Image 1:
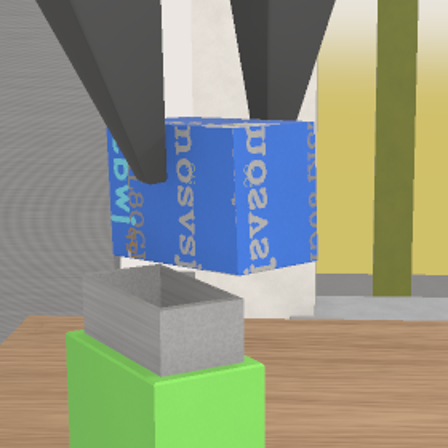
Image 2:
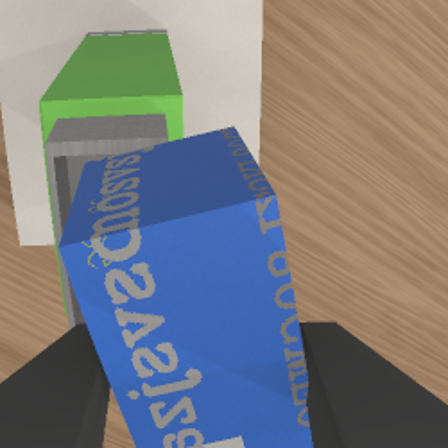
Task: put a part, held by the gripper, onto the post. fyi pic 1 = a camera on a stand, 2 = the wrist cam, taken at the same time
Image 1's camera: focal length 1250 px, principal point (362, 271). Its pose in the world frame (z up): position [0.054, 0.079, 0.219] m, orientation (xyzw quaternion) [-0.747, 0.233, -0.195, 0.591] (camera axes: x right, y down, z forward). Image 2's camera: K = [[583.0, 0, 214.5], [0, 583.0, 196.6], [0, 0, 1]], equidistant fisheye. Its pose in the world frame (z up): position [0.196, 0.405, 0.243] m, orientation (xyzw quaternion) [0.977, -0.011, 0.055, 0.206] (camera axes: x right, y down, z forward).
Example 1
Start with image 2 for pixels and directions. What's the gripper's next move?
Swing the part's rear end 3° away from the camera, pivoting on its leading end. Turn it 12° clockwise, as seen from its rear end. Move the part 14.3 mm left and 0.9 mm toward the camera. Then push it straight on.
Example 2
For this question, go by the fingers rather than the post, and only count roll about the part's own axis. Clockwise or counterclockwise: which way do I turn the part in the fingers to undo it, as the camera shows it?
clockwise
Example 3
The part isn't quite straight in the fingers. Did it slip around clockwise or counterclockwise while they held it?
It slipped around counterclockwise, 12 degrees.
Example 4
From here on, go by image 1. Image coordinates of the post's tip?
(160, 285)
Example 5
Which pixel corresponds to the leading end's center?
(213, 258)
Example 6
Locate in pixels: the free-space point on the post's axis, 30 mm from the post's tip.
(157, 164)
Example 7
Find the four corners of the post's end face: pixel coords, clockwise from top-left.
(82, 273), (160, 263), (243, 298), (159, 311)
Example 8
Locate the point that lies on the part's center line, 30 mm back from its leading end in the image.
(208, 138)
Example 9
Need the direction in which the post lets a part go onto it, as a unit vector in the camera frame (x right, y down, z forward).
[-0.02, 0.97, 0.22]
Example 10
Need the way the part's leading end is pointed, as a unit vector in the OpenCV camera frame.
[0.02, 0.98, 0.18]
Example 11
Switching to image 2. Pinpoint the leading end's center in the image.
(191, 266)
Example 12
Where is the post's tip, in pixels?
(114, 250)
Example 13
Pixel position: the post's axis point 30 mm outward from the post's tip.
(107, 348)
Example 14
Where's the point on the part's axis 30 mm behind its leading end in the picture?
(207, 364)
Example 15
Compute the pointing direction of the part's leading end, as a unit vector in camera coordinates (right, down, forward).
[-0.11, -0.35, 0.93]
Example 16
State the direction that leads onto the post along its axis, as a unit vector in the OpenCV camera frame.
[-0.11, -0.40, 0.91]
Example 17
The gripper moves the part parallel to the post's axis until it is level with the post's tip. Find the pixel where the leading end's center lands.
(188, 252)
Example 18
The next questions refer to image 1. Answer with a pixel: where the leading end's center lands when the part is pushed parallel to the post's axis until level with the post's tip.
(213, 279)
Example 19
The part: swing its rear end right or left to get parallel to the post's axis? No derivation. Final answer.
Right
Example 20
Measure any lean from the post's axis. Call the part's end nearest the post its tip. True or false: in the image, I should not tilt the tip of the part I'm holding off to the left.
False
